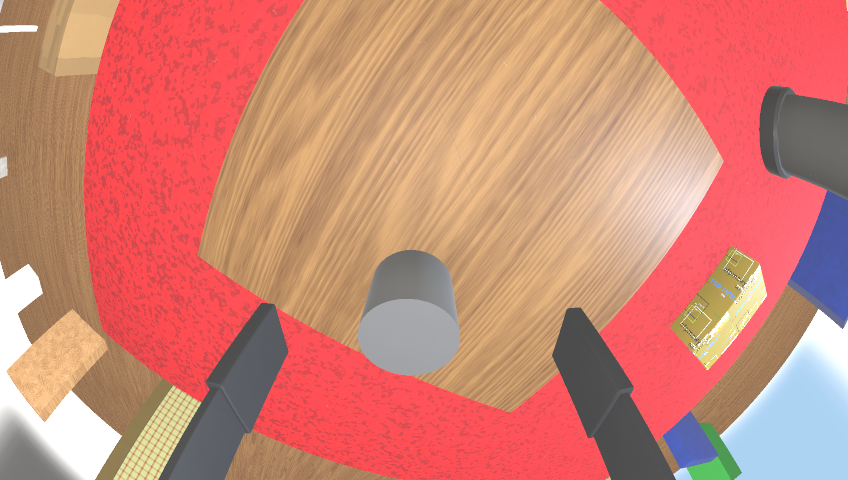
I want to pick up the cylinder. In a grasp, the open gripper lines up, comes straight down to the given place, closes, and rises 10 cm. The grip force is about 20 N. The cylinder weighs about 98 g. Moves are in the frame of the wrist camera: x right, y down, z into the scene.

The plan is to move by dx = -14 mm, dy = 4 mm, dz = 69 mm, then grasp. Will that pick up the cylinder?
Yes

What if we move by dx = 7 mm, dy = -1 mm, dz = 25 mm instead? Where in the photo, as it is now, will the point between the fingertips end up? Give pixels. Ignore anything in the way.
(437, 317)

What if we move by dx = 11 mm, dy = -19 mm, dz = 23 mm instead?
(445, 279)

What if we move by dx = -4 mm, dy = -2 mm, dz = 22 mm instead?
(412, 316)

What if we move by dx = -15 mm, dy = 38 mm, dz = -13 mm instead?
(380, 439)
